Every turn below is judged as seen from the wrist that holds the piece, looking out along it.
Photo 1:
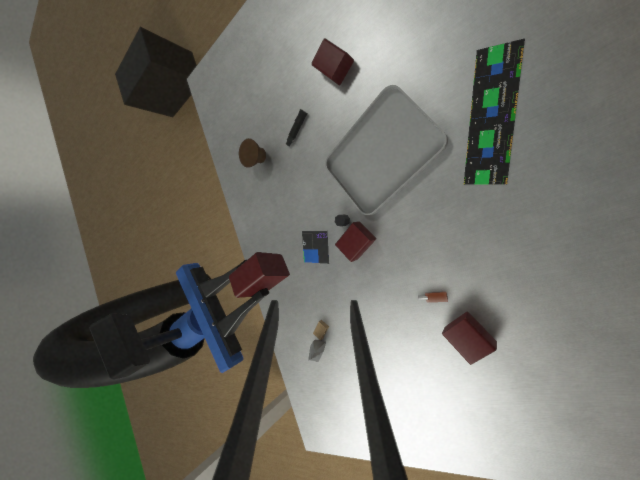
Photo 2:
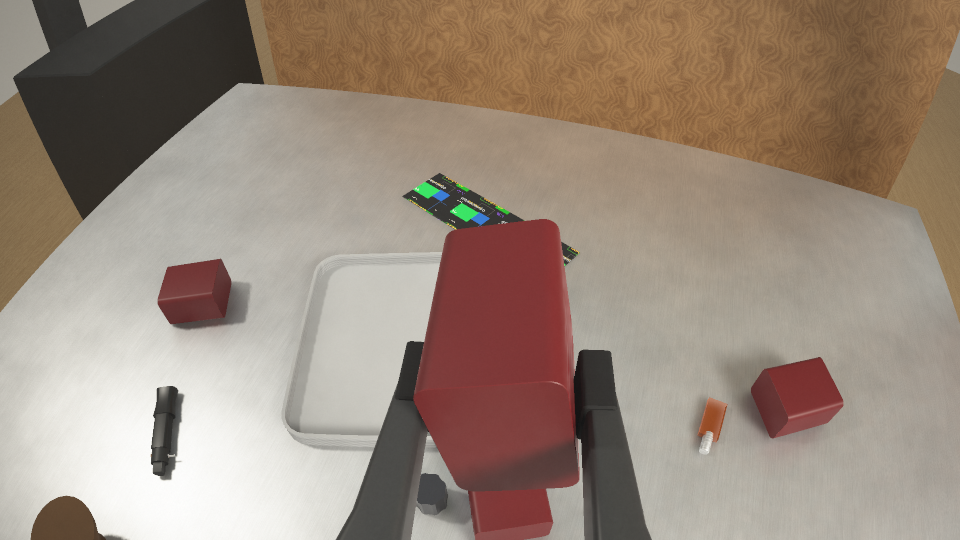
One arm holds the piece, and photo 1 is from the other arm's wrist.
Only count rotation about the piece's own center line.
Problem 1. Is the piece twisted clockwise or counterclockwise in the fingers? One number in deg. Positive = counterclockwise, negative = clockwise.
11
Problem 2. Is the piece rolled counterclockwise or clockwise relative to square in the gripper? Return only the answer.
counterclockwise
